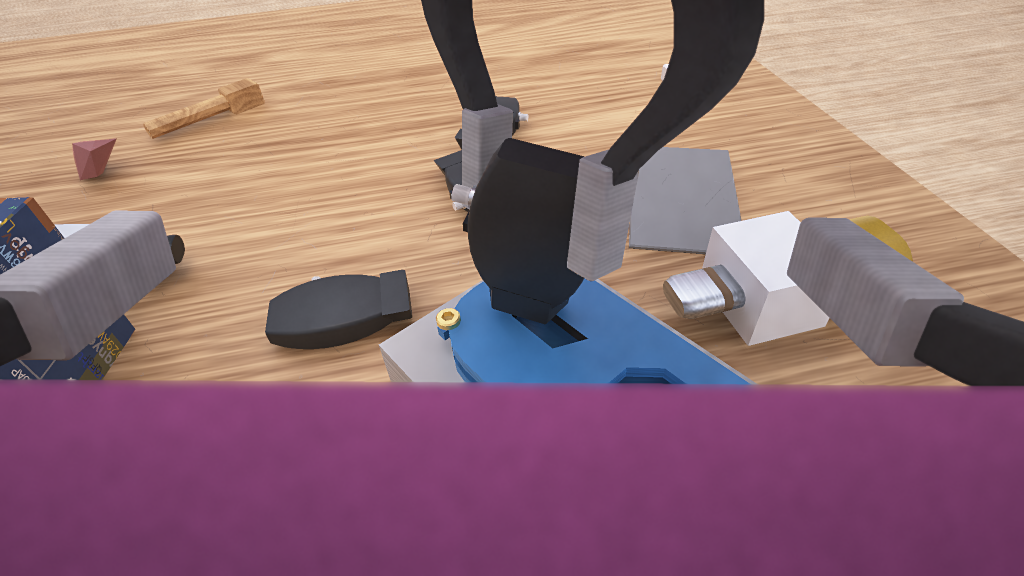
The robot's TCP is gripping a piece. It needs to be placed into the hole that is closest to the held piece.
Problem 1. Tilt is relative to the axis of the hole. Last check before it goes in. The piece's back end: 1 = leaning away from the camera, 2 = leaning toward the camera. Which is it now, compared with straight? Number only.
2
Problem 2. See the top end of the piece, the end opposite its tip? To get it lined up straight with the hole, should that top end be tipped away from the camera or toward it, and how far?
Away from the camera, 10 degrees.
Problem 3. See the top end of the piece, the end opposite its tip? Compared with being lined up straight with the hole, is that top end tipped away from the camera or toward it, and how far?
Toward the camera, 10 degrees.
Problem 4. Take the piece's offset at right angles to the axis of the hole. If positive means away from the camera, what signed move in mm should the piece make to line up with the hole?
-5 mm
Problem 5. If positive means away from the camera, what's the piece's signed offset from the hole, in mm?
+5 mm
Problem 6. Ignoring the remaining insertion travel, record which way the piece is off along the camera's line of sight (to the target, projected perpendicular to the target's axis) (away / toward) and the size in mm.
Away, 5 mm
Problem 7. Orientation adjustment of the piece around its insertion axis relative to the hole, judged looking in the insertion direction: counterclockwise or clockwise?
clockwise
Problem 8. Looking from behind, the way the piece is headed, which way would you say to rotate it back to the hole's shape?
Clockwise.
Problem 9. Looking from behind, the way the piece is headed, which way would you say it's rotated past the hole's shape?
Counterclockwise.
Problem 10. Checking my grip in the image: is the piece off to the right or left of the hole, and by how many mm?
Left, 5 mm
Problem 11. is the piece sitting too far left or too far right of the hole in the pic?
too far left
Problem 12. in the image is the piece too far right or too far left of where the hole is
too far left
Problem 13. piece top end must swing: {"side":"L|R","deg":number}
{"side":"L","deg":6}
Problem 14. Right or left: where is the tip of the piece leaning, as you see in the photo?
left
